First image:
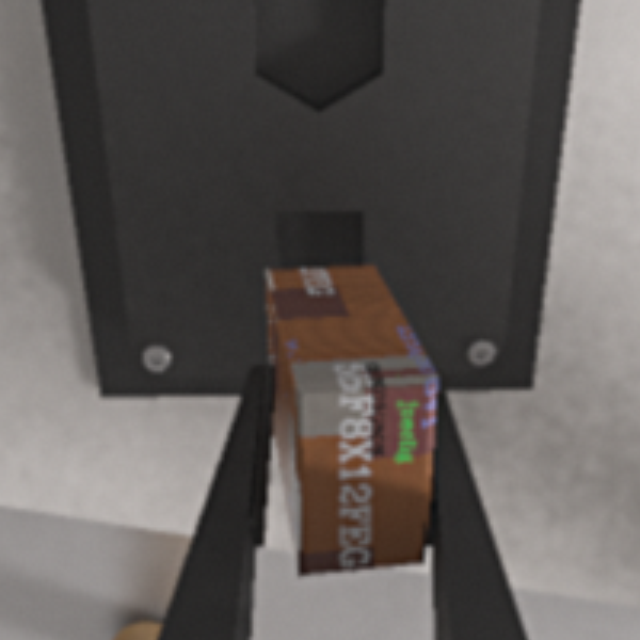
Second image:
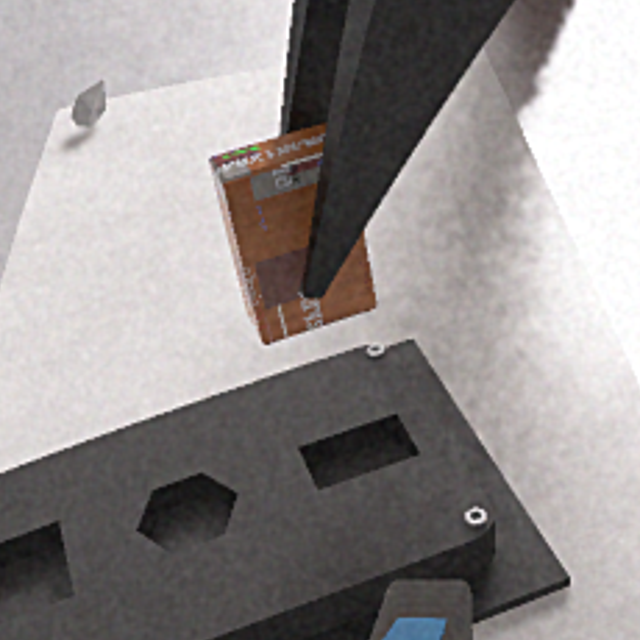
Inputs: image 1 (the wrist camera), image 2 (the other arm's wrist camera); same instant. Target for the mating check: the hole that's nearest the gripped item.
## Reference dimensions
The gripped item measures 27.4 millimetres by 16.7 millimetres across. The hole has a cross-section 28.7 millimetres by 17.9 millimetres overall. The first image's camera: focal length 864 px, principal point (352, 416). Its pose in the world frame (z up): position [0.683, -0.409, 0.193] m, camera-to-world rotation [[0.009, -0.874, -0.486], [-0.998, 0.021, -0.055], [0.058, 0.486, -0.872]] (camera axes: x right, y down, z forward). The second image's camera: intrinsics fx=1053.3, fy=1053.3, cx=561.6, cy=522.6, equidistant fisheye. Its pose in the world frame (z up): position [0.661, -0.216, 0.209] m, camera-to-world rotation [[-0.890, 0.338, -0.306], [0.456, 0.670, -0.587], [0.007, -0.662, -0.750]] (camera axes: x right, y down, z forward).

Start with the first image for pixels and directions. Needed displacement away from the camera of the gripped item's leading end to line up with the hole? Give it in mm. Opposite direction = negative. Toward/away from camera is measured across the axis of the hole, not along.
5.6

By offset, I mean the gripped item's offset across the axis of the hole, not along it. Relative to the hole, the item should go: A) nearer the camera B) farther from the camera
B

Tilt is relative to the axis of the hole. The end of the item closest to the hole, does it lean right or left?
It leans left.
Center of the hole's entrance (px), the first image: (320, 276)
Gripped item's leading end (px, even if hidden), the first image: (320, 348)
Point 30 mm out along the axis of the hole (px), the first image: (325, 333)
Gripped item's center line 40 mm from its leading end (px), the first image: (363, 479)
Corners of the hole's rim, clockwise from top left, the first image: (276, 211), (363, 210), (361, 337), (281, 338)
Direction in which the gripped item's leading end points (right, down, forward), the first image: [-0.16, -0.47, 0.87]
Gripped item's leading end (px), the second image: (311, 312)
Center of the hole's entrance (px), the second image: (358, 450)
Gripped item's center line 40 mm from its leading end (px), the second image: (277, 155)
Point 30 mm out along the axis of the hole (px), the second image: (342, 363)
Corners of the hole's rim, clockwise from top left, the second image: (297, 447), (396, 413), (420, 454), (317, 490)
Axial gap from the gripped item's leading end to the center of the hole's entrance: 48.6 mm
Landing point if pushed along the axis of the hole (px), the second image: (340, 460)
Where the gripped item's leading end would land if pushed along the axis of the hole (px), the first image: (314, 251)

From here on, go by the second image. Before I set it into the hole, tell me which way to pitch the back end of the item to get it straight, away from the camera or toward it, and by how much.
Toward the camera by 6°

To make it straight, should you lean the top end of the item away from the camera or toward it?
toward
